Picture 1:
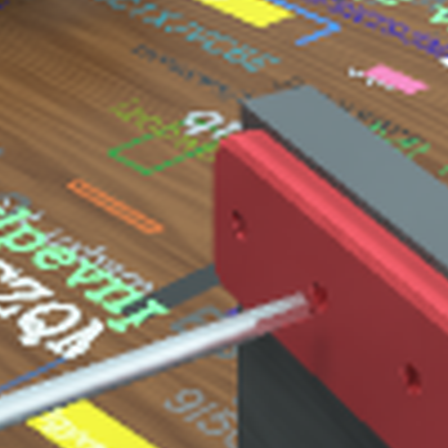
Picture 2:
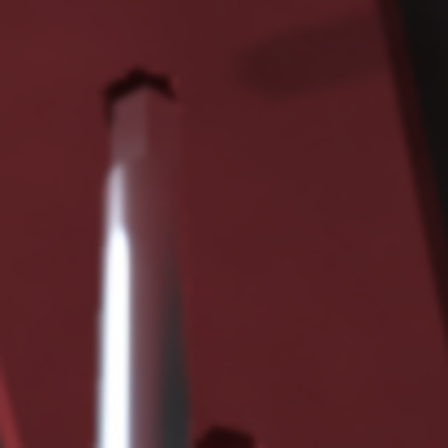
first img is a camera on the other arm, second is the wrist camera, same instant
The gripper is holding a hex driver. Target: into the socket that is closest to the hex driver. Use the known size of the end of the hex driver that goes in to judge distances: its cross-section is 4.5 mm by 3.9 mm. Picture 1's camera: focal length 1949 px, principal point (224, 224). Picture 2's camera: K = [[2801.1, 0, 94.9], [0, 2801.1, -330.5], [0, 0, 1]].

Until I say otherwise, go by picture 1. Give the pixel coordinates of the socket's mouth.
(320, 297)
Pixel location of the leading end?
(304, 306)
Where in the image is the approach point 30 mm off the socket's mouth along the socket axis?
(149, 349)
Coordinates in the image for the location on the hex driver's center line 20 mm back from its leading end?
(193, 345)
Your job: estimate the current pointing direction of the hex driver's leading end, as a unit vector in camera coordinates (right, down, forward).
[0.85, -0.27, 0.45]
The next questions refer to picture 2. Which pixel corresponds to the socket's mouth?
(141, 103)
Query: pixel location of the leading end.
(146, 119)
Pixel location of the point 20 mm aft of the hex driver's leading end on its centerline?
(145, 274)
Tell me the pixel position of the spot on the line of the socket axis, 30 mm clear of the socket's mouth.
(139, 368)
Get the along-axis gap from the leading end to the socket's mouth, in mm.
3.2 mm
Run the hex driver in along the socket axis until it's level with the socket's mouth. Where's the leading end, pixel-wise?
(146, 96)
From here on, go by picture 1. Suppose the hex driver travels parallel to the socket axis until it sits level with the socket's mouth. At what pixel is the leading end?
(321, 300)
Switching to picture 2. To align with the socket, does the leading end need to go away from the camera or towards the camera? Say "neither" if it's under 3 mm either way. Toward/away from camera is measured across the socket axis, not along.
neither
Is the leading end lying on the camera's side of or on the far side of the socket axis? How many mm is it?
Camera's side, 0.5 mm
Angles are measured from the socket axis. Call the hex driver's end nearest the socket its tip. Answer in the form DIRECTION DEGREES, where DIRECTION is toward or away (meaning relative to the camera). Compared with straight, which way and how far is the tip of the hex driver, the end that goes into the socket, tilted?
away 2.8
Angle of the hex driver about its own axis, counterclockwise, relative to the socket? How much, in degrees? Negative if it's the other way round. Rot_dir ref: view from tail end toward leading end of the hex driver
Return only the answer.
-12.3
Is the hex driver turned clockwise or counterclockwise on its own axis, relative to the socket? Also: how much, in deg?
Clockwise, 12.3°
